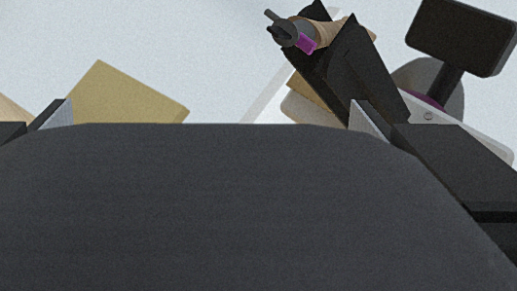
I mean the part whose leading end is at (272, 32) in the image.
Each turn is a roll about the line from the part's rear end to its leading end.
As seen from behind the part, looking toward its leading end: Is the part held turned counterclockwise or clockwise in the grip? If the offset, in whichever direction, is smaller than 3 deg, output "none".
Counterclockwise
